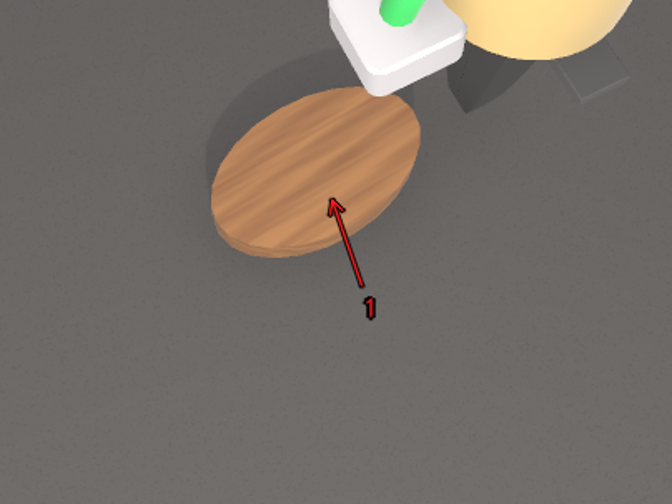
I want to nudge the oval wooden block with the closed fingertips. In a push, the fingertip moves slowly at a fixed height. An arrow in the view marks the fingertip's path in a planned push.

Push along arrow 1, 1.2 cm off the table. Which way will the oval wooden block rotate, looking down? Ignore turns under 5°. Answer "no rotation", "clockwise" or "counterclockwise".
no rotation
